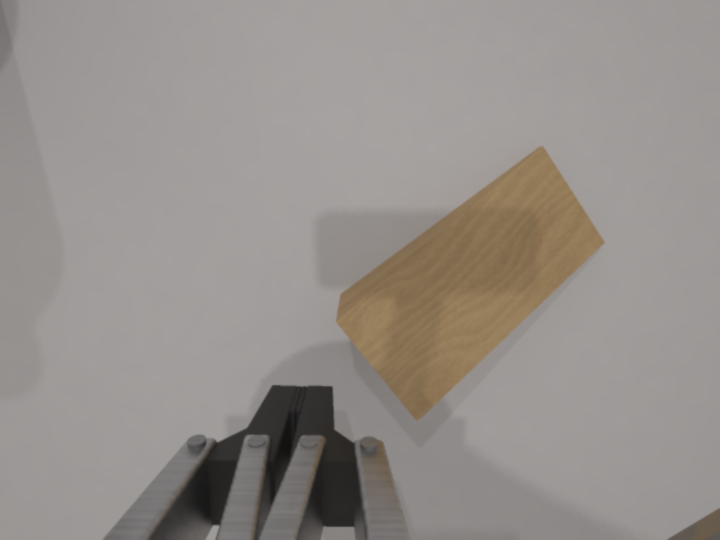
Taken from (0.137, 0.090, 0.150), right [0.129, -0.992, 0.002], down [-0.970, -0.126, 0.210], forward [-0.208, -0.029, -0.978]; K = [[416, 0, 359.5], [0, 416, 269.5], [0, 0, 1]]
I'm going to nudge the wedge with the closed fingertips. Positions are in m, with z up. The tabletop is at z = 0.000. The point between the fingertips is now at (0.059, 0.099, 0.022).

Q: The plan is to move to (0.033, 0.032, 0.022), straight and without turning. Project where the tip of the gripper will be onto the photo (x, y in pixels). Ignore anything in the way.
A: (484, 496)

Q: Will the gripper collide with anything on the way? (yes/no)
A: no

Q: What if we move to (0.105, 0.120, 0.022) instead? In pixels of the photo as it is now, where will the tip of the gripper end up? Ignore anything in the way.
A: (252, 271)

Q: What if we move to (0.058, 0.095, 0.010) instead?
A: (318, 396)

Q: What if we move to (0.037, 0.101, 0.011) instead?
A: (296, 445)

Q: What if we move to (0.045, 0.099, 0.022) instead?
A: (298, 446)
